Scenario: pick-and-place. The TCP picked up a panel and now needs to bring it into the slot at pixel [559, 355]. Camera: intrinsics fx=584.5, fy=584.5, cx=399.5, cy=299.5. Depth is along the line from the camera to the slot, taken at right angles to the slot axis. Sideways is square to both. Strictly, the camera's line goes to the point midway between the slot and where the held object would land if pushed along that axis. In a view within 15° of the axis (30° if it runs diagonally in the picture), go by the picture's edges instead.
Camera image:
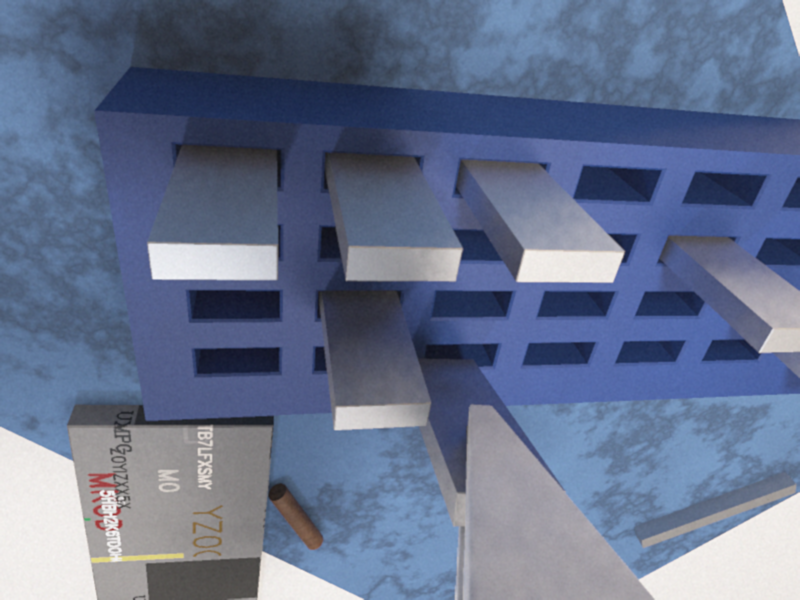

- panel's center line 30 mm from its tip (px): [462, 416]
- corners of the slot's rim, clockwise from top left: [529, 344], [597, 343], [588, 365], [522, 367]
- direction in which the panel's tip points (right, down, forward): [-0.13, -0.25, 0.96]
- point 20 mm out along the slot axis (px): [589, 401]
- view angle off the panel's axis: 24 degrees
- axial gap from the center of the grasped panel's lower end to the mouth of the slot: 2.9 mm
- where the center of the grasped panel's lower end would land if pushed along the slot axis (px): [436, 363]
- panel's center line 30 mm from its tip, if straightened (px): [466, 451]
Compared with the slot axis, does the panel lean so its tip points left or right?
left
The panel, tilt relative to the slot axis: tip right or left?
left
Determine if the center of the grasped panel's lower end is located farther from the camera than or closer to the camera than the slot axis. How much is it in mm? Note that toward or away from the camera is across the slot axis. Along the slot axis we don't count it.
closer, 18.4 mm
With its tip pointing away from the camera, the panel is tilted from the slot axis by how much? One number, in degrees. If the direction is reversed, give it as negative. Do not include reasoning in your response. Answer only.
+19
